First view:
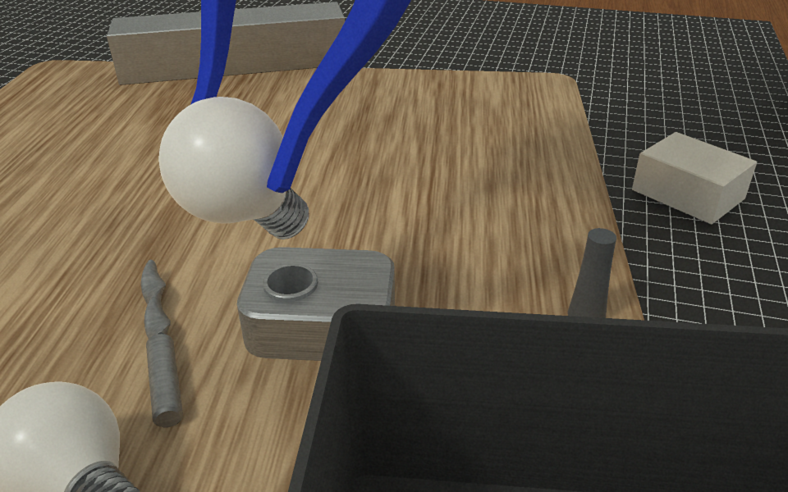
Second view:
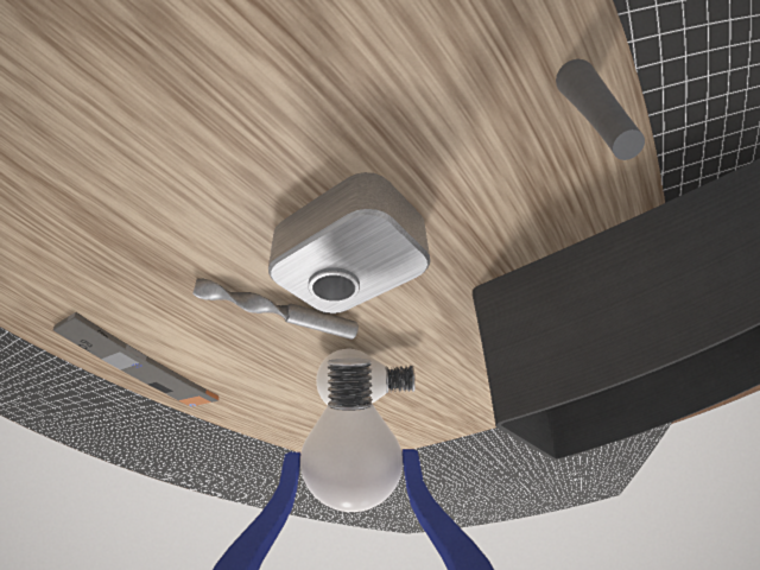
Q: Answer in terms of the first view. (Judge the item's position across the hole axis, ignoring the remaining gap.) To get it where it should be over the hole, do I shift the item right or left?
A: left

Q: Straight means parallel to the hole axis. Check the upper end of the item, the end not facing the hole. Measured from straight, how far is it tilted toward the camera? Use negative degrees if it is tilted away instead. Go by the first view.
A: 21.7°

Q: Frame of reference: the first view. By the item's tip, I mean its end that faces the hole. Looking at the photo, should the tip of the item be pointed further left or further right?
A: It should be pointed further left.

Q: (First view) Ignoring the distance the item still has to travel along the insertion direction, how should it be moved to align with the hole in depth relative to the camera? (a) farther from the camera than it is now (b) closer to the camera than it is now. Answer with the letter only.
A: a

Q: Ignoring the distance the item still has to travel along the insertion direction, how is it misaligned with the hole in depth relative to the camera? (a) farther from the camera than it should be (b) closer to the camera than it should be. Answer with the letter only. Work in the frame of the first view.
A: b

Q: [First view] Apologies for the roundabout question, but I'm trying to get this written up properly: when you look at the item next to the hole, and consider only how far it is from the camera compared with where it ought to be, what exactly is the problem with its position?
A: It's too close to the camera
